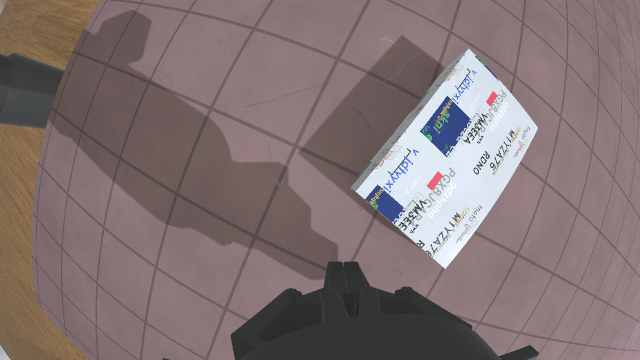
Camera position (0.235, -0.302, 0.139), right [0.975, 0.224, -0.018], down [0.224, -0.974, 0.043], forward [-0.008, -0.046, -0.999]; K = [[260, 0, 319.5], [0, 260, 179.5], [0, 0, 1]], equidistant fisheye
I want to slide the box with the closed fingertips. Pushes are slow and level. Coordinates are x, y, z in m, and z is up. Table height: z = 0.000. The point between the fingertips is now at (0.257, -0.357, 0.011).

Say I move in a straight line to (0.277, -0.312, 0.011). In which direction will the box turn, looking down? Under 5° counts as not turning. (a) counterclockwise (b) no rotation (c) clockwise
b

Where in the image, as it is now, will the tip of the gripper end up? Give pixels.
(400, 206)
